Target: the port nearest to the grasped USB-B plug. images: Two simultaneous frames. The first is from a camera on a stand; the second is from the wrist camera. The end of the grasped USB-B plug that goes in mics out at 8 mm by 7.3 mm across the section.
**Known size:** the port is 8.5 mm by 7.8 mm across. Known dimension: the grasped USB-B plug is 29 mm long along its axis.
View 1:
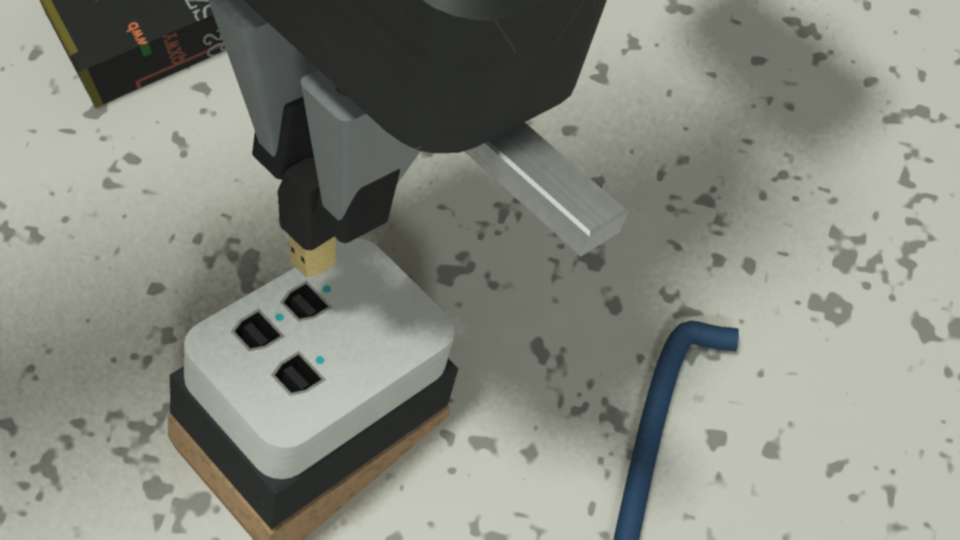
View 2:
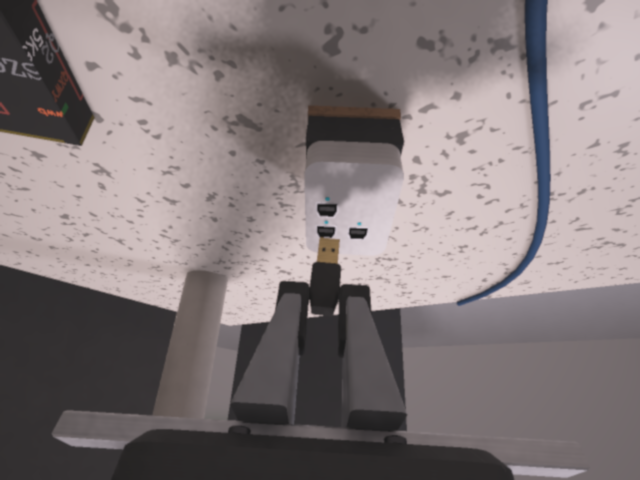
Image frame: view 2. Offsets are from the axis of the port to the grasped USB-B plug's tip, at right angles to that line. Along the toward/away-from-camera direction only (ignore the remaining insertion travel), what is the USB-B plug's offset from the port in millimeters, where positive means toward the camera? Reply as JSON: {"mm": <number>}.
{"mm": -1.0}
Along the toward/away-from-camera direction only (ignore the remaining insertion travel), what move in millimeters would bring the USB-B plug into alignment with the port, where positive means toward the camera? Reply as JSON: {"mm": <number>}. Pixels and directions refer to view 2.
{"mm": 1.0}
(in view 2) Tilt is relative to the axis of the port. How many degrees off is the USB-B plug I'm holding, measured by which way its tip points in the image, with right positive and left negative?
3°
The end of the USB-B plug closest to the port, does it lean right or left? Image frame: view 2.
It leans right.
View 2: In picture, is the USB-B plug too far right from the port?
Yes
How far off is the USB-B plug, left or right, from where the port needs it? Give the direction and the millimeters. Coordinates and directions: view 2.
1.6 mm right
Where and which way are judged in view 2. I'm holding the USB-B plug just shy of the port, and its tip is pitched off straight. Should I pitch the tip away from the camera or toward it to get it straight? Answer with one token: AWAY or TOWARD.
AWAY
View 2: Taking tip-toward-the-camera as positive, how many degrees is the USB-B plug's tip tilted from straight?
5 degrees
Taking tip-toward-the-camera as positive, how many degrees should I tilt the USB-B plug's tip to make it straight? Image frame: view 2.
-5 degrees
